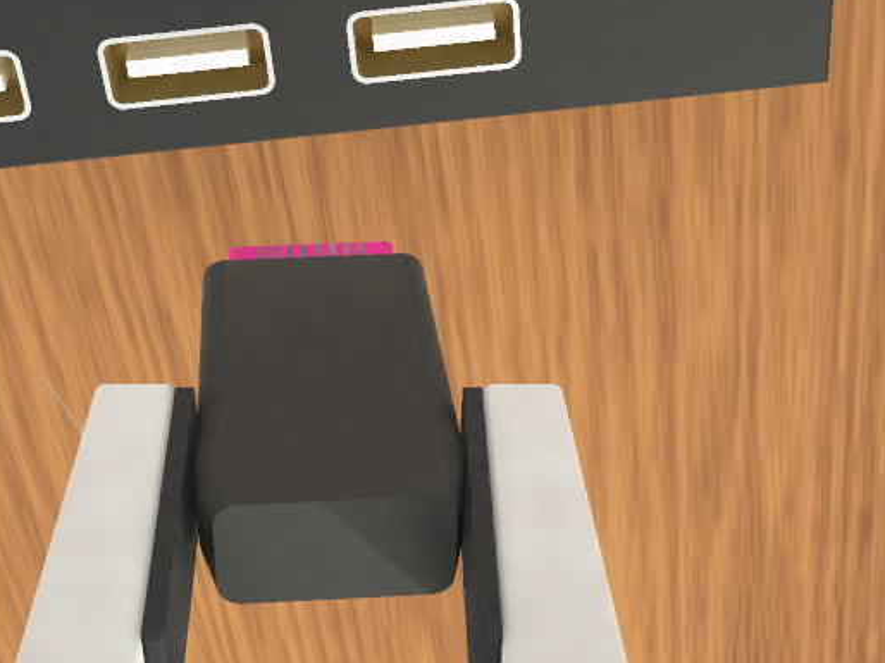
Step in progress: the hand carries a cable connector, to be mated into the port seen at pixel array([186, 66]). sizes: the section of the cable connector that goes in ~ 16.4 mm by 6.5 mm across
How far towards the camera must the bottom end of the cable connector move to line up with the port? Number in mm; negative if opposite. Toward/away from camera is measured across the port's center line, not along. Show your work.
Tip at [311, 271], port at [186, 66]
Gap along the axis ≈ 22.6 mm
Pushed straight in, it lands at [311, 160]
Its miss has a component of 84.5 px away from the camera
Scale that way ≈ 8.06 px/mm
Offset = 84.5 / 8.06 = 10.5 mm
So: 10.5

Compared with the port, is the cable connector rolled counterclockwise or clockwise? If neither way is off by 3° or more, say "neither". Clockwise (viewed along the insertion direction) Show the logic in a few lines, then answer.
Across its tip, its midline runs from [229, 275] to [392, 268]
Matched to the port, that would run from [230, 282] to [392, 261]
So it's rolled about 6° clockwise
So: clockwise

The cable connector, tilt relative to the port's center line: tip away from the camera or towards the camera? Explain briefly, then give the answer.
Tip at [311, 271]
30 mm back along its center line: [325, 435]
If it were straight, that would be at [311, 466]
The difference has a component of 30.2 px towards the camera
At about 9.16 px/mm, that's 30.2 / 9.16 = 3.3 mm
Its tail end leans asin(3.3 / 30) = 6° that way, so its tip points away from the camera
So: away

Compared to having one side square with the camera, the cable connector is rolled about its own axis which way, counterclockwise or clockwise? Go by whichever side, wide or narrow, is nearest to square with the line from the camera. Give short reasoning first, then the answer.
Across its tip, its midline runs from [229, 275] to [392, 268]
Square to the camera, that would run from [229, 279] to [392, 264]
So it's rolled about 3° clockwise
So: clockwise

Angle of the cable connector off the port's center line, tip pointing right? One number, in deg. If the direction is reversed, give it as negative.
-2

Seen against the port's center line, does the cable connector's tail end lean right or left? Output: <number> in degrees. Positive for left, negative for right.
-2
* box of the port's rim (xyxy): [101, 27, 270, 104]
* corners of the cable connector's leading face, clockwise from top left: [228, 246], [392, 239], [392, 296], [231, 303]
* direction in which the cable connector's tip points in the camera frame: [-0.07, -0.46, 0.88]
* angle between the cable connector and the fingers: 11°
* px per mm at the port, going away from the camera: 8.4
